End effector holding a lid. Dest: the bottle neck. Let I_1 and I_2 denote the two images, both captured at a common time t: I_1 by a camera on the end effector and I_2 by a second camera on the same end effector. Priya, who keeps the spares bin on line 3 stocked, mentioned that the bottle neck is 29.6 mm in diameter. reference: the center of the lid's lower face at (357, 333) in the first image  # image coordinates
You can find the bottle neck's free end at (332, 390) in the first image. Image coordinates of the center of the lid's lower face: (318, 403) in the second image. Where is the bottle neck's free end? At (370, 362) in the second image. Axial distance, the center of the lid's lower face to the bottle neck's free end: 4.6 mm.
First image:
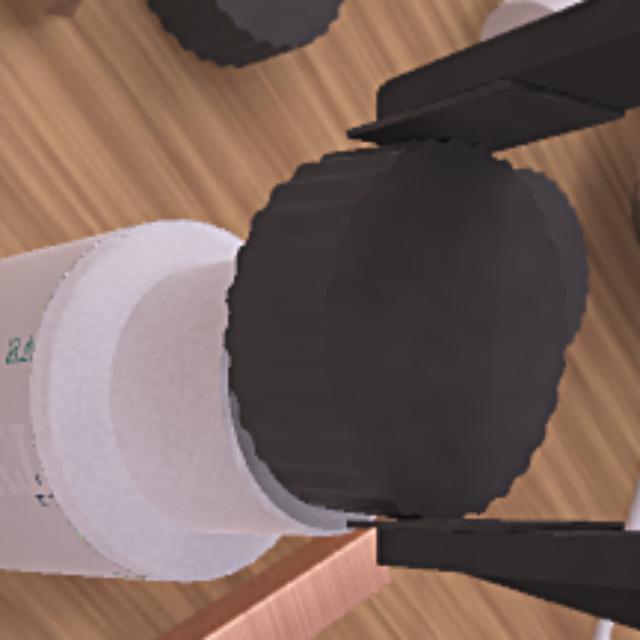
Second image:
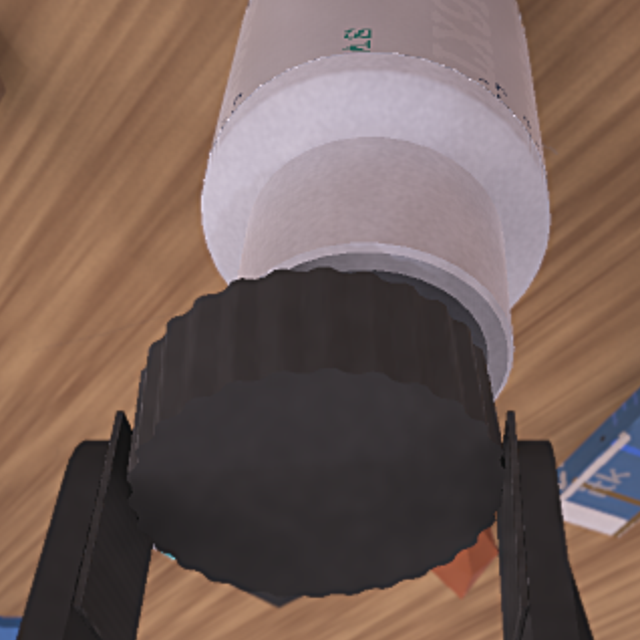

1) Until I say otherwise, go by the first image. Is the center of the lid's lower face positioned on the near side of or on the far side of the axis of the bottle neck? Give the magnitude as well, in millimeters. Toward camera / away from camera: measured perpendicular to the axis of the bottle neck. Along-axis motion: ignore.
1 mm to the near side

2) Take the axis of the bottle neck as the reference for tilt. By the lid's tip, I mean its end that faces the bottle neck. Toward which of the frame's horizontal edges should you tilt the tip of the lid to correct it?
Toward the bottom edge

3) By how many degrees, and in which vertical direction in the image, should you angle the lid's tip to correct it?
5.3° down

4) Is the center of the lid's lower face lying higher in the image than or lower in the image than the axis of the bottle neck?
Higher

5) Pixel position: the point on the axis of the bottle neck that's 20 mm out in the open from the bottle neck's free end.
(493, 376)

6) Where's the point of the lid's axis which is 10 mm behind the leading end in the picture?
(436, 333)

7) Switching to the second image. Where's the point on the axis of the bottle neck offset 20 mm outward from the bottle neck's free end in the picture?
(363, 521)

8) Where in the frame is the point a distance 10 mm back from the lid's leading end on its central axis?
(321, 481)

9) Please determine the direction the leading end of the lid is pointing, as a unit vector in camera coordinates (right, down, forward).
[-0.09, -0.78, 0.62]

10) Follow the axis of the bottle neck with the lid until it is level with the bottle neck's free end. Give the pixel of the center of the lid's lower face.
(321, 371)

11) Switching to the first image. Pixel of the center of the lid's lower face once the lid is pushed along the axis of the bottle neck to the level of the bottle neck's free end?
(323, 337)

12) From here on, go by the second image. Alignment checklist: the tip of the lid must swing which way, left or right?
right

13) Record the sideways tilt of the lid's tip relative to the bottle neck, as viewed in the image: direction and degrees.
Left, 5.3°

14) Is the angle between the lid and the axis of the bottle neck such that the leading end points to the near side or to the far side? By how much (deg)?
0.6° to the far side
